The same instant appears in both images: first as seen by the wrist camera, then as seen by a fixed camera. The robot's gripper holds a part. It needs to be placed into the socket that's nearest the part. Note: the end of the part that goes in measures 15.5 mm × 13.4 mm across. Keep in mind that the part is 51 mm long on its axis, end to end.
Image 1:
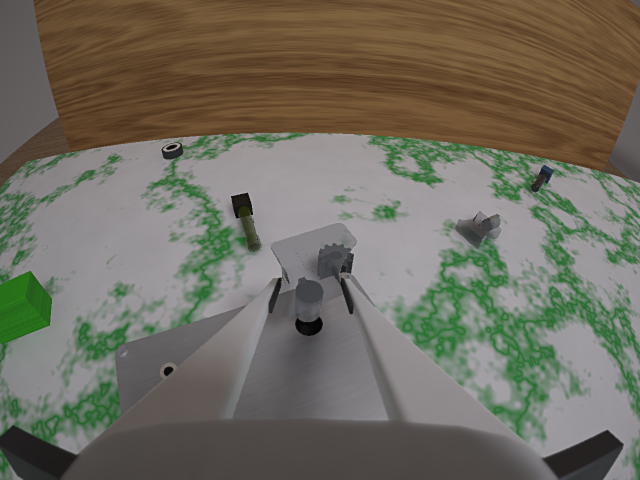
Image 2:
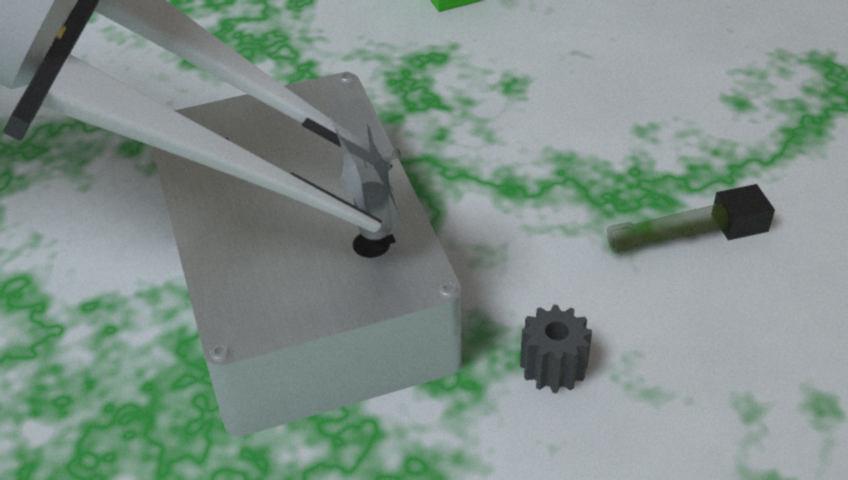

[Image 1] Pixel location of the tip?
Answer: [307, 311]
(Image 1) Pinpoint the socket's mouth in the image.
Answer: [308, 323]
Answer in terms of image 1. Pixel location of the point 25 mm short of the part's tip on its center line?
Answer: [310, 283]
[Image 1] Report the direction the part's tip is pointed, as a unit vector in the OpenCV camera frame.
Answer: [-0.10, 0.68, 0.73]
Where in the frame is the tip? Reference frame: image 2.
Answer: [375, 227]
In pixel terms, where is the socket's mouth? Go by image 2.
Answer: [371, 244]
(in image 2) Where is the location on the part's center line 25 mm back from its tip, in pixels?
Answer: [368, 183]
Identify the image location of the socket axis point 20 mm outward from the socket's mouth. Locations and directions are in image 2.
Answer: [368, 207]
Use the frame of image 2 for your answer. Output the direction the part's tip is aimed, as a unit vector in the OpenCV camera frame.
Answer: [0.08, 0.65, 0.75]
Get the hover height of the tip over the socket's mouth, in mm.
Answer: 9
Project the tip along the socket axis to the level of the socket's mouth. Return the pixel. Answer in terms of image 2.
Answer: [377, 242]
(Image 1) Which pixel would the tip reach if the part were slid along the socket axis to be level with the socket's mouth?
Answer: [307, 320]
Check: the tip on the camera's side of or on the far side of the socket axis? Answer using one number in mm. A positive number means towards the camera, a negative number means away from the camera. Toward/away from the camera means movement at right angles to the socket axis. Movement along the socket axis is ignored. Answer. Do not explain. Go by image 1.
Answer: -2
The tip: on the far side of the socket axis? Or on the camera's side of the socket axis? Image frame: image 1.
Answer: Far side
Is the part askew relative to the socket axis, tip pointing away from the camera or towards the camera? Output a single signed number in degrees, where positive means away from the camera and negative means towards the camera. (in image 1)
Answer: 2
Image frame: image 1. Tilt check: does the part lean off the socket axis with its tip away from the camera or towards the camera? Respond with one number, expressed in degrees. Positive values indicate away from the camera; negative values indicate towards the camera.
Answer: 2
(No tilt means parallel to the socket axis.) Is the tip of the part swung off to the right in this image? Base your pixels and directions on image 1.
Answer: No.
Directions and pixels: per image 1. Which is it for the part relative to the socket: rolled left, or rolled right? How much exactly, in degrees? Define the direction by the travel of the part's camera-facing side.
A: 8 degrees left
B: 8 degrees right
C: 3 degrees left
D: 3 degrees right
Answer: D
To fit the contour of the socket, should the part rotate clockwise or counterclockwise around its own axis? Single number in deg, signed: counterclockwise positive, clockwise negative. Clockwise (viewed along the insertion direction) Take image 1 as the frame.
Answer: -3
